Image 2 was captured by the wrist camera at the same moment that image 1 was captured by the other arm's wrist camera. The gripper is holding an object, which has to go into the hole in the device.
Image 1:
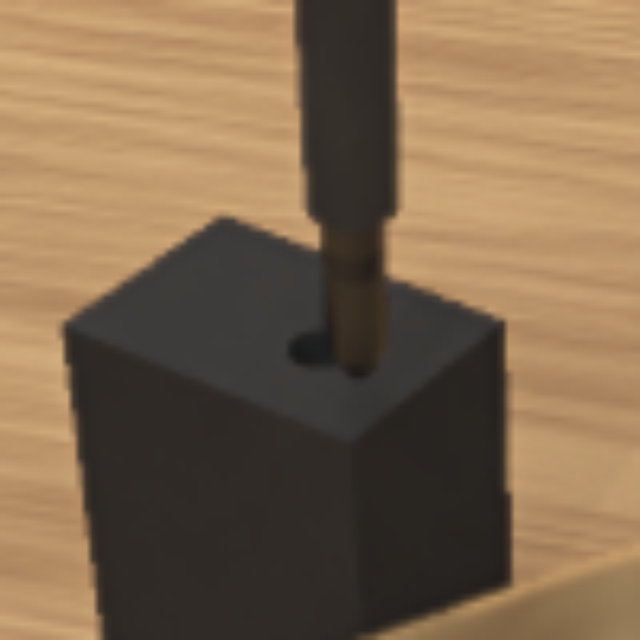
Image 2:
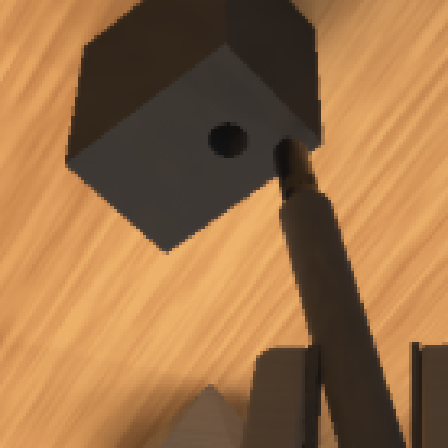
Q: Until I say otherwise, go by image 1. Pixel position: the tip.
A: (358, 370)
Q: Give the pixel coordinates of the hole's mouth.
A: (322, 348)
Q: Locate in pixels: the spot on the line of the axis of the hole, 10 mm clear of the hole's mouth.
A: (314, 237)
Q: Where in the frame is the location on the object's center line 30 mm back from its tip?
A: (346, 39)
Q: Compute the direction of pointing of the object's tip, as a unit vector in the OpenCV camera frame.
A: [-0.01, 0.72, 0.70]
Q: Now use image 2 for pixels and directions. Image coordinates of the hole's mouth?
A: (228, 140)
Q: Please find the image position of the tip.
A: (286, 143)
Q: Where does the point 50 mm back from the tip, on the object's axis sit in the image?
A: (357, 395)
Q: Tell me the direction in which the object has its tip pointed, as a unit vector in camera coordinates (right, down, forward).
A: [-0.20, -0.66, 0.73]
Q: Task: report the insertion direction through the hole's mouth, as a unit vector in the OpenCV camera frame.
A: [-0.07, -0.66, 0.75]
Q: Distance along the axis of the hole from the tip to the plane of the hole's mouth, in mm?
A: 2.7 mm
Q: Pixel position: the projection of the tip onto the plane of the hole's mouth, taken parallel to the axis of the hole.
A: (286, 132)
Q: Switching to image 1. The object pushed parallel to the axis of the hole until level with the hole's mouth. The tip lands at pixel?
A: (360, 401)
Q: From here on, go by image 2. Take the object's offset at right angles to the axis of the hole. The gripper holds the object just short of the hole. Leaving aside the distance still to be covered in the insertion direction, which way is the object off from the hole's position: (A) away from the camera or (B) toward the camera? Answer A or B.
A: B
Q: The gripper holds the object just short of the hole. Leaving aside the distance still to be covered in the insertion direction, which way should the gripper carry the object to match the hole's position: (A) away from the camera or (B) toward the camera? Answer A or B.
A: A
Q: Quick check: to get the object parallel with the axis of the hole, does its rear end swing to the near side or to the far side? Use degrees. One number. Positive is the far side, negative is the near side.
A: 0
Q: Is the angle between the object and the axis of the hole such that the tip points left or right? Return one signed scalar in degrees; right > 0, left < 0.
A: -8
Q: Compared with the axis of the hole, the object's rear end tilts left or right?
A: Right
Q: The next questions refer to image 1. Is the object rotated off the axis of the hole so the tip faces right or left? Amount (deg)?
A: Left, 1°
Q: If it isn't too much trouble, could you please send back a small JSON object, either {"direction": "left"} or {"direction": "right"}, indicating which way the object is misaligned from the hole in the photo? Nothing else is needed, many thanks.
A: {"direction": "right"}
